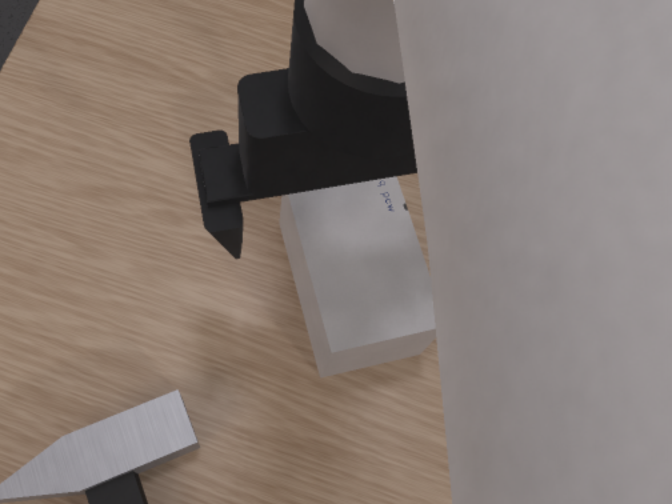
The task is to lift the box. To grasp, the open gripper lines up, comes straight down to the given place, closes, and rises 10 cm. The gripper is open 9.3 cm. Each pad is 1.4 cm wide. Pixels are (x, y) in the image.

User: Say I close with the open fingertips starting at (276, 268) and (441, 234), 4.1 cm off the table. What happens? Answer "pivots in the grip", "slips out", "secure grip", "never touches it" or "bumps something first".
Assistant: secure grip
